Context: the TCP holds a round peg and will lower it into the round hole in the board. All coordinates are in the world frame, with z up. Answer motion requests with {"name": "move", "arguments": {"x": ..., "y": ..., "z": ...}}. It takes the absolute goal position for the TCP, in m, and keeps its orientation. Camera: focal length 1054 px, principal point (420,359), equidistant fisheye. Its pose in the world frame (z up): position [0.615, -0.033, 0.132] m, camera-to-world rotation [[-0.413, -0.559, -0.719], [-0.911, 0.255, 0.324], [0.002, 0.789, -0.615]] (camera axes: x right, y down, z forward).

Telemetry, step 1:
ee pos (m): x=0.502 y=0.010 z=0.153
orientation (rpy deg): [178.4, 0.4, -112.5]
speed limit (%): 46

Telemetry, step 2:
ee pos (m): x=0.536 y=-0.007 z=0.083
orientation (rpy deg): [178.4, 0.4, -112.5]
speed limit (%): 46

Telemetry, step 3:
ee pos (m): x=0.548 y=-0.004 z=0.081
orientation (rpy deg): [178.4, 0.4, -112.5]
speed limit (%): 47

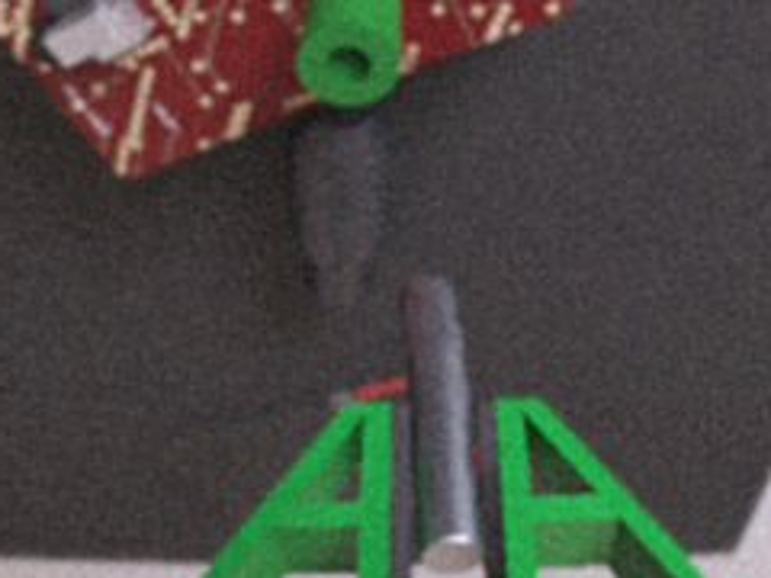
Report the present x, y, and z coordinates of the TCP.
x=0.548 y=-0.004 z=0.081
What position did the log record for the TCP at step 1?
x=0.502 y=0.010 z=0.153
